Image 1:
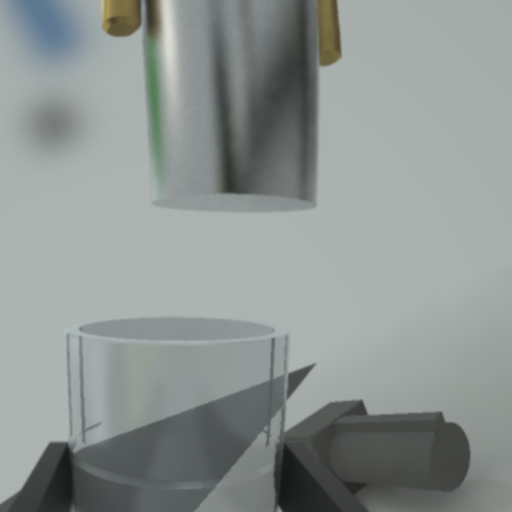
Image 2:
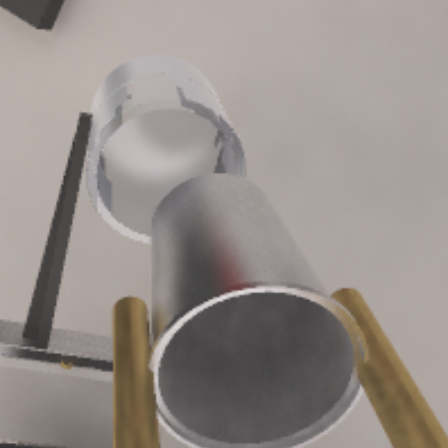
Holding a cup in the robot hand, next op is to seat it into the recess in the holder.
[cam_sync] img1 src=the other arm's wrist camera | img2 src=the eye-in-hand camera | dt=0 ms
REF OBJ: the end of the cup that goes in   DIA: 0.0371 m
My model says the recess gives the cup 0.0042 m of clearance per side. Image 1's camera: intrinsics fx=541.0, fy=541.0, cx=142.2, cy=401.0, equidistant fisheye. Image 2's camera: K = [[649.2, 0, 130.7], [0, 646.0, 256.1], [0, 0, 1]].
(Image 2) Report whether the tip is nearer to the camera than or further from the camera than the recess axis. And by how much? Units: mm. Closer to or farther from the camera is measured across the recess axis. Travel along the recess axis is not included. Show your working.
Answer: Image 2: tip at x=213, y=231, recess at x=166, y=176
Image 1: tip at x=234, y=204, recess at x=176, y=326
Let g be the gap along the axis, d the offset away from image 2's camera, and s the offset to the right in image 2
s ≈ 9.9 mm
In image 2 it looks 18.6 mm out along the axis: 0.4 g + 0.92 d - 0.05 s = 18.6
In image 1 it looks 27.9 mm out along the axis: 0.99 g - 0.1 d + 0.06 s = 27.9
Solving: g = 28.4 mm, d = 8.4 mm
Answer: Further, 8.4 mm
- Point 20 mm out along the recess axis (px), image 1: x=177, y=240
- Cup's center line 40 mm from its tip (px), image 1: x=230, y=41
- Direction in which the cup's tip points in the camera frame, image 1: [0.01, 0.97, 0.25]
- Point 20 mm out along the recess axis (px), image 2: x=171, y=202
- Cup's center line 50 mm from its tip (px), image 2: x=243, y=334
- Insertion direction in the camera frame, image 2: [-0.03, -0.50, 0.86]
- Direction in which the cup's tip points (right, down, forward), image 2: [-0.03, -0.50, 0.86]
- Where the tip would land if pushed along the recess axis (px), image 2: x=201, y=191
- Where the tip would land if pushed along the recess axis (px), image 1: x=232, y=328
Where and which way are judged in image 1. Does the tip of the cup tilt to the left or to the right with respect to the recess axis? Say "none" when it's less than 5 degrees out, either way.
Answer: none
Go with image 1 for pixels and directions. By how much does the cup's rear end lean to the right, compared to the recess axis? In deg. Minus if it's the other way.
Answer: 0
